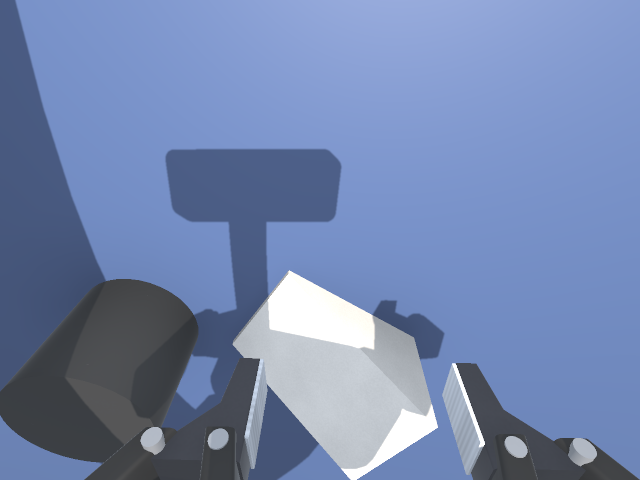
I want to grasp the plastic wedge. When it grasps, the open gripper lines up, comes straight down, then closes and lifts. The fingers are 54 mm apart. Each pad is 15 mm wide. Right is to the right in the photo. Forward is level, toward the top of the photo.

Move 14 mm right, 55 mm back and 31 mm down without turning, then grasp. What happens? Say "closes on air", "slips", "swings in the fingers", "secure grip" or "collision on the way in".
collision on the way in
